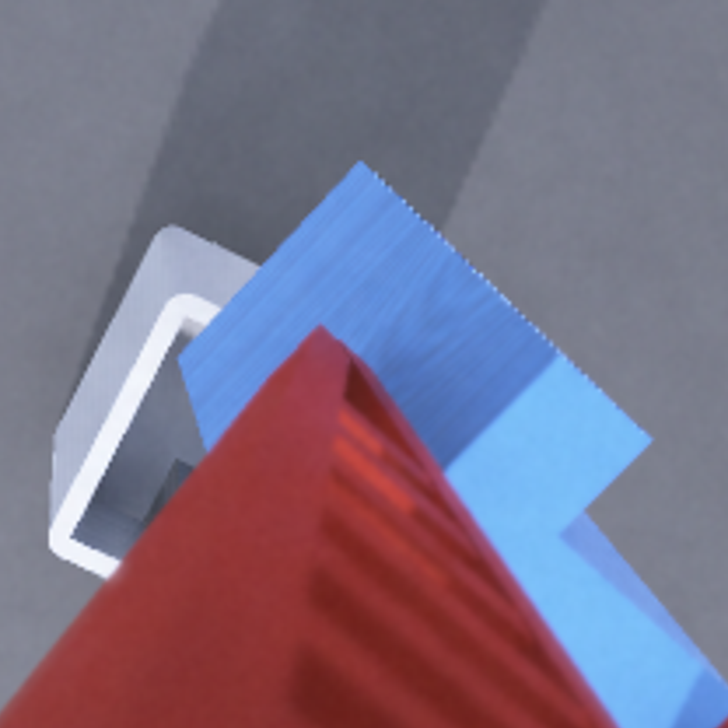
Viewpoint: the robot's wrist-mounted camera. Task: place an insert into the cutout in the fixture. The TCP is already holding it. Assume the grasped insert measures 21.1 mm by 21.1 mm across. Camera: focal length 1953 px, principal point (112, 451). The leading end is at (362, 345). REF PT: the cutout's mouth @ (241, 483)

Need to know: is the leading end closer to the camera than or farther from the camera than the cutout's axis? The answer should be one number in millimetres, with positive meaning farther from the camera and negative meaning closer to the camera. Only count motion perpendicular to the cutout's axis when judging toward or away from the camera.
-8.9
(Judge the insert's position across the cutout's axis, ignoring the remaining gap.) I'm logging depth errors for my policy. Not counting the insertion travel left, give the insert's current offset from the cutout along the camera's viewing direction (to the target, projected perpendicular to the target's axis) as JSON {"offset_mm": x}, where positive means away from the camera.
{"offset_mm": -8.9}
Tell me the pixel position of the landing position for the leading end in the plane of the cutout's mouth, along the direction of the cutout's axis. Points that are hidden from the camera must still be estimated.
(357, 334)
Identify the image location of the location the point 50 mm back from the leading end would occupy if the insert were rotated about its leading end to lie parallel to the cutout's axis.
(480, 575)
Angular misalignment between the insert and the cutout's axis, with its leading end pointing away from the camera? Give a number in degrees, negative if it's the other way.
-1
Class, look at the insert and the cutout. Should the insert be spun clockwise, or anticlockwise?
anticlockwise
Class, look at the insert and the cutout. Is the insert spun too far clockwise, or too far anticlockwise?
clockwise
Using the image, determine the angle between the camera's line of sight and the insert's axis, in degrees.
18°
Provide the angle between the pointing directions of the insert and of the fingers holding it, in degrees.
3°
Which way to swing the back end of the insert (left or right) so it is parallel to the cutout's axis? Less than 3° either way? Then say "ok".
ok
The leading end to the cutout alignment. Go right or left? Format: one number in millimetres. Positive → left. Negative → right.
13.0
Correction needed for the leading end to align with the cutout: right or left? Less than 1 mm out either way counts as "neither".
Left
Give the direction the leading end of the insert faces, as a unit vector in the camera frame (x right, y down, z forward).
[-0.05, -0.31, 0.95]
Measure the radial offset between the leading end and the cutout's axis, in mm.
15.7 mm
